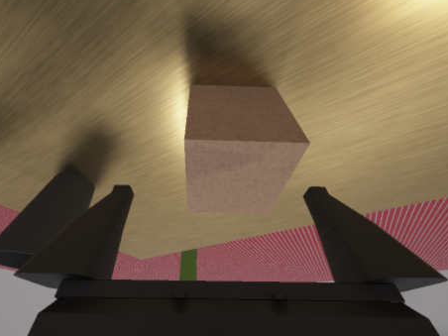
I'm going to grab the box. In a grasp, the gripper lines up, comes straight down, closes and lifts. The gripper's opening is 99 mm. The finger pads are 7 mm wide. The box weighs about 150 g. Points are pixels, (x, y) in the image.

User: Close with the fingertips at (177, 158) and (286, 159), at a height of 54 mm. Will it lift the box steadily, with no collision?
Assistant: Yes
